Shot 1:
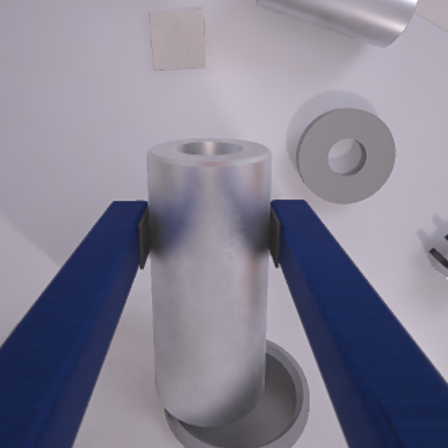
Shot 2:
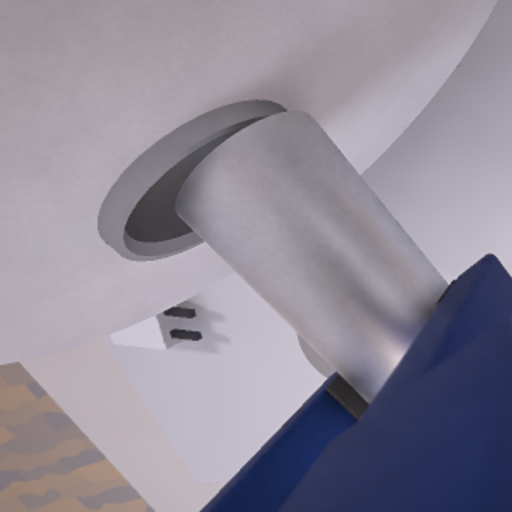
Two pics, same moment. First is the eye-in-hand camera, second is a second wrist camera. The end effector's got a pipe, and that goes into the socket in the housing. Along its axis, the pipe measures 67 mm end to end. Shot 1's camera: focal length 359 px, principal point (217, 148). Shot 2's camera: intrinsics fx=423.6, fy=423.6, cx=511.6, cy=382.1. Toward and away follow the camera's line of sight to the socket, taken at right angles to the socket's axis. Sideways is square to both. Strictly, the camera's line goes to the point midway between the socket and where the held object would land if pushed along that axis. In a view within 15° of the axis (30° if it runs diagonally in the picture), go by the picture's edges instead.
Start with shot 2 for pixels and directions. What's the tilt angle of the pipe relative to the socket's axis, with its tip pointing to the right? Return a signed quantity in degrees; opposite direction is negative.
+1
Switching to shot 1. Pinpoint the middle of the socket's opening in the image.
(235, 383)
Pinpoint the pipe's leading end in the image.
(210, 375)
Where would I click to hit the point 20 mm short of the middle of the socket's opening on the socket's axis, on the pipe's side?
(234, 320)
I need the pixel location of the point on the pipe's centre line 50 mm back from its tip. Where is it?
(209, 211)
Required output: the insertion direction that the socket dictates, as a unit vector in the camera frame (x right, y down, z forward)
[0.02, 0.98, 0.20]
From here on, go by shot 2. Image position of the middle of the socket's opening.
(219, 192)
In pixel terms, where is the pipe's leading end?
(250, 169)
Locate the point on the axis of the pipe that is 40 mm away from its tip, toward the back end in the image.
(394, 327)
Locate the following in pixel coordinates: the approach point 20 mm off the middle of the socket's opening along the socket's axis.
(300, 275)
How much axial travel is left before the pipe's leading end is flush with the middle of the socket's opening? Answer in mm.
1 mm
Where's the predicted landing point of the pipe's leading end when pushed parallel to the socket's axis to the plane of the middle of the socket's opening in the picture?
(248, 166)
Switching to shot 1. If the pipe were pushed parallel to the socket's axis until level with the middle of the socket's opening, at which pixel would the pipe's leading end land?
(210, 376)
